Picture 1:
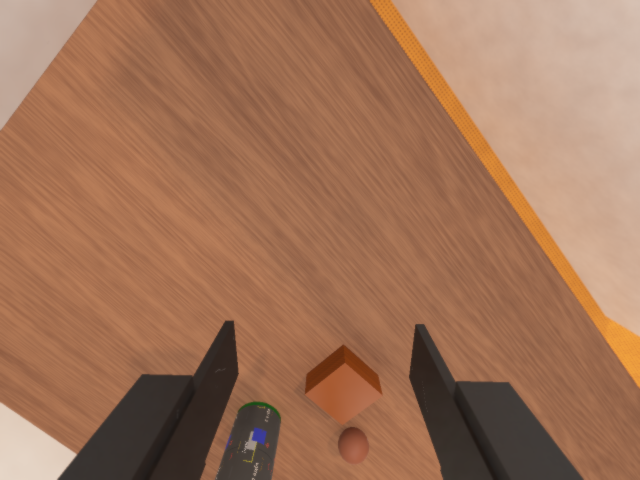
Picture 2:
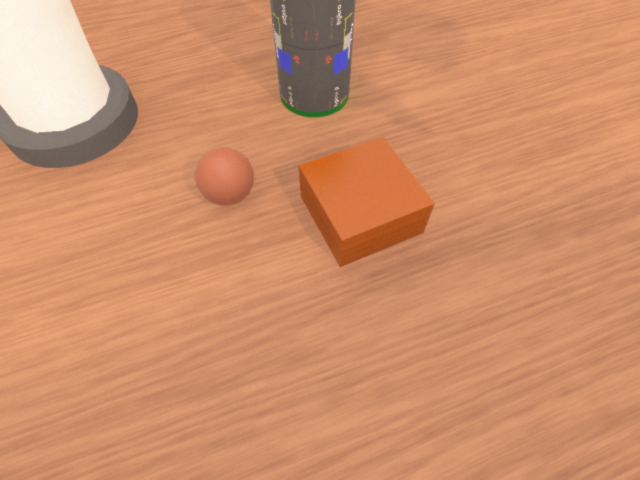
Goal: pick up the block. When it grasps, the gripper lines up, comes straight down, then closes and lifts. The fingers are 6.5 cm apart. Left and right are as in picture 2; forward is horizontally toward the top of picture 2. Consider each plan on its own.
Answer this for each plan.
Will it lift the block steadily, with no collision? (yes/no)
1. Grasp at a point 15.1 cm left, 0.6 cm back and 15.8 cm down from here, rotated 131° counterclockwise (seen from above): no
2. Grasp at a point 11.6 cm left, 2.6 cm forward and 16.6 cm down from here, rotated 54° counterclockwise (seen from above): no
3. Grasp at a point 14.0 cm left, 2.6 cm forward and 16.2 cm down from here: no
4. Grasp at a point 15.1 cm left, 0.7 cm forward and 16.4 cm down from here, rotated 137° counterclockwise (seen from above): yes
